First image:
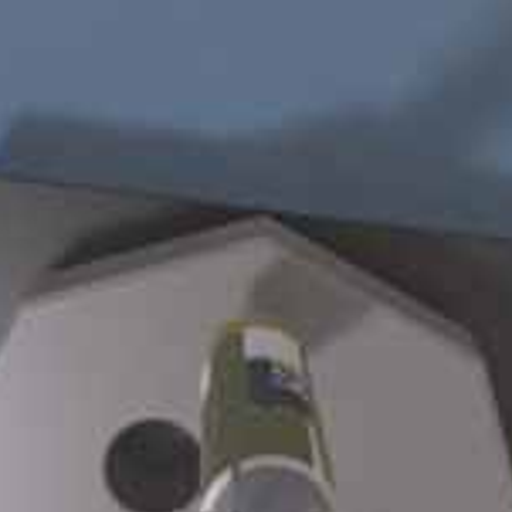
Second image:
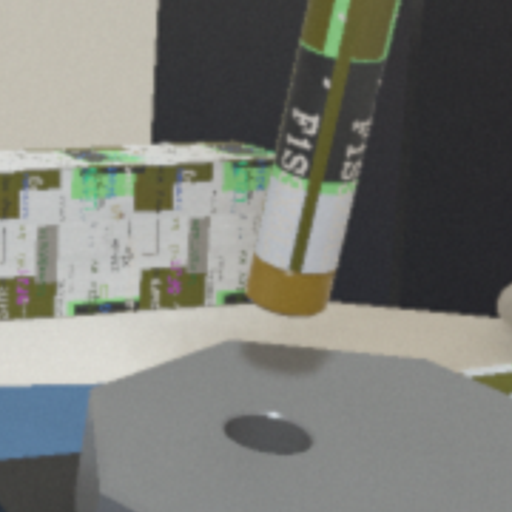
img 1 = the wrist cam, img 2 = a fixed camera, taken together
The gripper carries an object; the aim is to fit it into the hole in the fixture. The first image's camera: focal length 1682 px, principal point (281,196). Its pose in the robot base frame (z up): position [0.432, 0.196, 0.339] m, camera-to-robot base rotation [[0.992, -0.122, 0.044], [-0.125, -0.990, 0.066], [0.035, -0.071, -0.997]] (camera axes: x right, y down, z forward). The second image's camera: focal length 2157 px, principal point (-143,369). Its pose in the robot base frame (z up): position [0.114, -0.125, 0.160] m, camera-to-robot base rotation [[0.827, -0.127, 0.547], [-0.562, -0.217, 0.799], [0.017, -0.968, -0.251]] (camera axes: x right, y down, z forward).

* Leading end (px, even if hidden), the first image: (254,363)
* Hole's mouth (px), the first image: (154,469)
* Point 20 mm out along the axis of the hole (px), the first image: (147,505)
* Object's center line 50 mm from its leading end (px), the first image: (264,456)
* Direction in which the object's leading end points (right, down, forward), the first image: [-0.04, -0.15, 0.99]
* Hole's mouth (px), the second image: (268,432)
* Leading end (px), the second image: (284,302)
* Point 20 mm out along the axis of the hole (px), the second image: (285,342)
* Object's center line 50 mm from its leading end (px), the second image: (337,74)
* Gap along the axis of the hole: 0.017 m
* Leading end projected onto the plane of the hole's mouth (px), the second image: (271,372)
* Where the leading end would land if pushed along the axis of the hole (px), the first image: (255,341)
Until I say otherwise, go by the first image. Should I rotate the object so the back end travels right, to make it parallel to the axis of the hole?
No
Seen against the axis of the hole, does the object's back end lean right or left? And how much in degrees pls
Right, 2°
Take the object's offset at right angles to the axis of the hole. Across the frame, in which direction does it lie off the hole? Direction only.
right
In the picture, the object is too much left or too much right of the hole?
Too much right
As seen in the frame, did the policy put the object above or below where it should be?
Above
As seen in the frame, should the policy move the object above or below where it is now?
Below
